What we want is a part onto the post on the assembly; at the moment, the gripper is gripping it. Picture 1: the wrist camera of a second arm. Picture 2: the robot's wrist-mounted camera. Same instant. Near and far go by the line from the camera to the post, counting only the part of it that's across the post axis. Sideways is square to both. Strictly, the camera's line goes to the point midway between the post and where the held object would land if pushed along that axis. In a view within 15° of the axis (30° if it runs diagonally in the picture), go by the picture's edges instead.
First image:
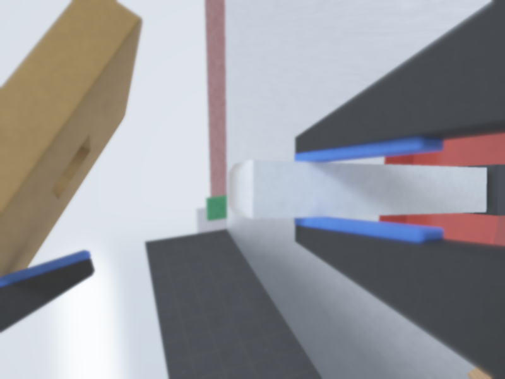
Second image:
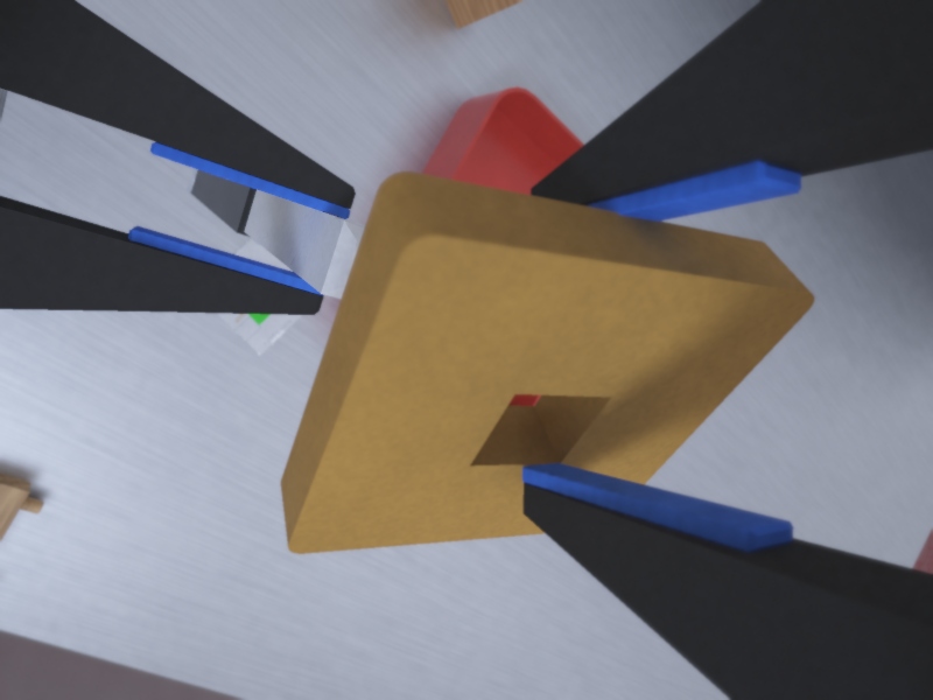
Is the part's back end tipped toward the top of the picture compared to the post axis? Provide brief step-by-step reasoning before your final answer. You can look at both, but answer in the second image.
Leading end at (513, 371)
10 mm back along its center line: (546, 447)
If it were straight, that would be at (568, 405)
The difference has a component of 47.7 px toward the bottom of the picture
At about 10.36 px/mm, that's 47.7 / 10.36 = 4.6 mm
Its back end leans asin(4.6 / 10) = 27° that way, so its leading end points toward the top of the picture
=> no

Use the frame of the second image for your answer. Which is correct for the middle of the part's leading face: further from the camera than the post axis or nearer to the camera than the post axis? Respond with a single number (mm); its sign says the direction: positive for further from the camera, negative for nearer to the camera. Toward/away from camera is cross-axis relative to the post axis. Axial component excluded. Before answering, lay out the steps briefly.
The second image: leading end at (513, 371), post at (371, 270)
The first image: leading end at (73, 168), post at (233, 189)
Let g be the gap along the axis, d the offset away from the second image's camera, and s the offset downward in the second image
s ≈ 1.7 mm
In the second image it looks 18.3 mm out along the axis: 0.39 g + 0.92 d - 0.02 s = 18.3
In the first image it looks 28.6 mm out along the axis: 0.95 g + 0.3 d - 0.07 s = 28.6
Solving: g = 27.6 mm, d = 8.2 mm
=> 8.2

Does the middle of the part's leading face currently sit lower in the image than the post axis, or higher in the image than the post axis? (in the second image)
lower

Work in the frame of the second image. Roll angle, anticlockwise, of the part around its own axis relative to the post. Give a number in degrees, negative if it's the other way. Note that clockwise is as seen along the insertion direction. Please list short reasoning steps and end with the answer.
Across its leading end, its midline runs from (319, 361) to (660, 379)
Matched to the post, that would run from (333, 331) to (640, 400)
So it's rolled about 11° anticlockwise
=> 11

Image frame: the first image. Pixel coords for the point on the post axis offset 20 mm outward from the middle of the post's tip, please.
(118, 188)

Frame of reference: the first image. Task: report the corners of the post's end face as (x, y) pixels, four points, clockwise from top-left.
(228, 172), (239, 170), (239, 207), (228, 205)

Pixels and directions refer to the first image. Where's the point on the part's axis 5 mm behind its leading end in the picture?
(45, 154)

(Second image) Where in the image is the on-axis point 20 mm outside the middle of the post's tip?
(433, 306)

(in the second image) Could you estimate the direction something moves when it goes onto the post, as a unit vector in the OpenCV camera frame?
[-0.46, -0.30, 0.84]

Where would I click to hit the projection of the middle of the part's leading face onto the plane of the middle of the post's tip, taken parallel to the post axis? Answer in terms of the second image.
(412, 309)

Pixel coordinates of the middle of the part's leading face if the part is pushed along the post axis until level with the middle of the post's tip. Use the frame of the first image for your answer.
(222, 171)
